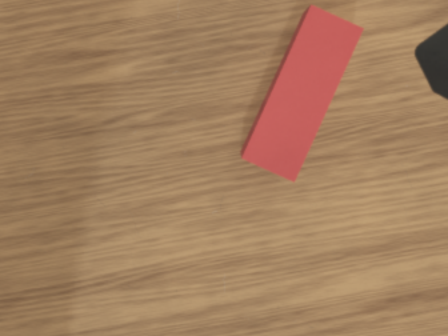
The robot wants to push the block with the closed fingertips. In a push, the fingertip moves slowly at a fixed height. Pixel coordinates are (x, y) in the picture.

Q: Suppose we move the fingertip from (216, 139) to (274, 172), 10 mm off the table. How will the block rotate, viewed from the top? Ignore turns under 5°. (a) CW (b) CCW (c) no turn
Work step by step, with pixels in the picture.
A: In the picture, it goes mostly right.
The center of mass is at (299, 92).
The push's line passes below the center of mass.
Pushing right, below the center of mass, turns it counterclockwise.
Answer: b
